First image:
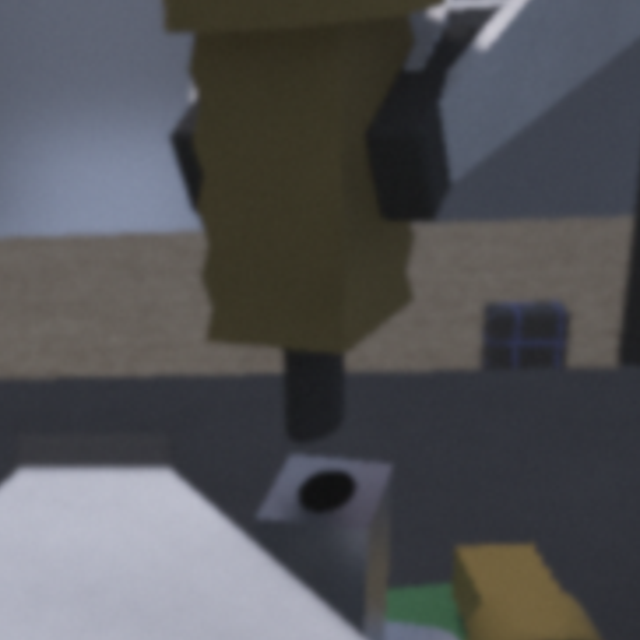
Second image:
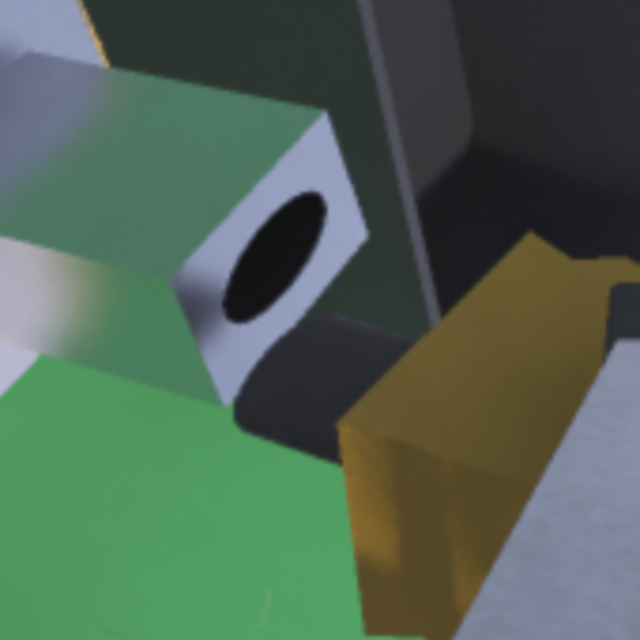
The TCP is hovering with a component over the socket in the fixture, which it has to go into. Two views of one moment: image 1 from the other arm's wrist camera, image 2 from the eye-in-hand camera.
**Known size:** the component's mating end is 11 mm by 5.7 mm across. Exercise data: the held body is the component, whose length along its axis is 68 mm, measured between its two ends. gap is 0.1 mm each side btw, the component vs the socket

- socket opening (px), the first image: (326, 490)
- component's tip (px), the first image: (315, 426)
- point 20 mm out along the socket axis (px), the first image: (330, 315)
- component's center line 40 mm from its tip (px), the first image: (305, 60)
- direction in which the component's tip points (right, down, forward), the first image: [0.09, 0.92, 0.38]
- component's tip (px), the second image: (285, 369)
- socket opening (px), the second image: (276, 256)
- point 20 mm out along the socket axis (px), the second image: (533, 319)
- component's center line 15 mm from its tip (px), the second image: (484, 435)
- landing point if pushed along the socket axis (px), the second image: (228, 353)
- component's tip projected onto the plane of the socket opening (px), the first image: (314, 463)

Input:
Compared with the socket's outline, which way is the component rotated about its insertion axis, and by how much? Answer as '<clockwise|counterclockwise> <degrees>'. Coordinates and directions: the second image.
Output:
clockwise 11.4

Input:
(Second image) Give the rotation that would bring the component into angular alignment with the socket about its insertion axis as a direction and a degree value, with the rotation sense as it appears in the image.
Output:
anticlockwise 11.4 deg

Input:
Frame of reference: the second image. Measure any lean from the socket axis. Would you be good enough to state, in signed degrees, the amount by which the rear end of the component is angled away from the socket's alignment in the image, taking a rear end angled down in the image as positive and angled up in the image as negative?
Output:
+2.3°

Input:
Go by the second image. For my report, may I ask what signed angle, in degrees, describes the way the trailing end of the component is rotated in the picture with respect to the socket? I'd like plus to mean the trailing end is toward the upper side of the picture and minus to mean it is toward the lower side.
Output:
-2.3°

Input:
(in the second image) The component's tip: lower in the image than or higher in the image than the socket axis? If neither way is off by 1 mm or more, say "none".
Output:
lower

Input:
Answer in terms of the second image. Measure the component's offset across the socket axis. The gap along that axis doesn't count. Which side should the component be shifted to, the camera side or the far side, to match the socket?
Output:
The far side, 1.8 mm.

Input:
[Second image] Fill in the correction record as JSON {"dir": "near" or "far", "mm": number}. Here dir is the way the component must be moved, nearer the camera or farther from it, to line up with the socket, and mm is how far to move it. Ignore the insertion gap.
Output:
{"dir": "far", "mm": 1.8}

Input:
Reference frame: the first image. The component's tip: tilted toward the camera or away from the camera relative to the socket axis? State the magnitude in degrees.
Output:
toward, 1.3°

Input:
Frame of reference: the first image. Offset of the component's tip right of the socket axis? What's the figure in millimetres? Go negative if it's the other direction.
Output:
-1.4

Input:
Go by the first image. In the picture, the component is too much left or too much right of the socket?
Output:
Too much left
